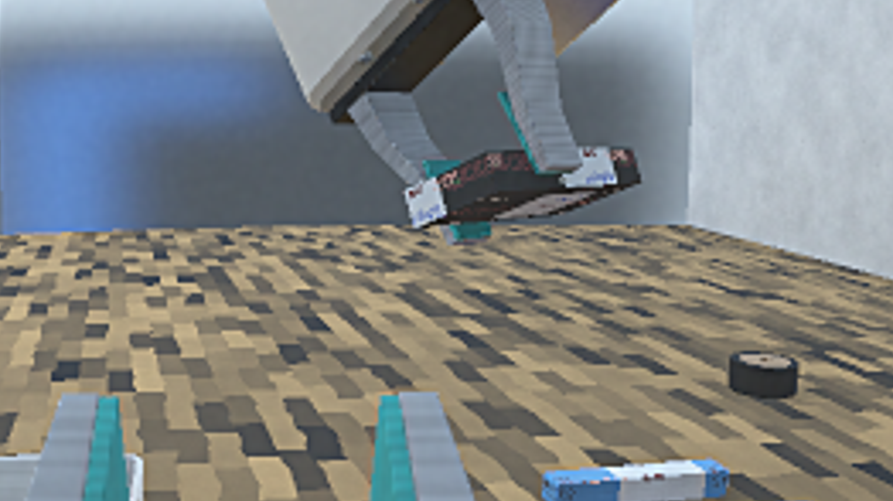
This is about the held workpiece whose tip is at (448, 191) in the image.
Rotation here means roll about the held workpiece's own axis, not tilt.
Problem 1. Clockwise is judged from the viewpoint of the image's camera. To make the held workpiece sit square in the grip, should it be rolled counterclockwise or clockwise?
Counterclockwise

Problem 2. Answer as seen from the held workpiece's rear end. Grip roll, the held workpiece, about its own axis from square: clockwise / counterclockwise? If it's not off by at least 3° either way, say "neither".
Counterclockwise
